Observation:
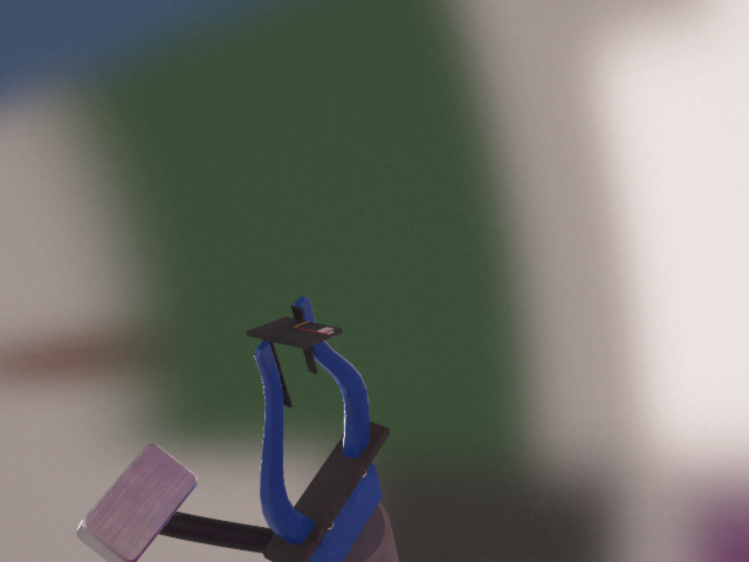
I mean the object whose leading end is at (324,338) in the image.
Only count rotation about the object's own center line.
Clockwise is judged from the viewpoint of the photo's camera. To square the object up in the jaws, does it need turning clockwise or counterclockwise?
Counterclockwise

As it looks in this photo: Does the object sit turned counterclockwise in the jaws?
No
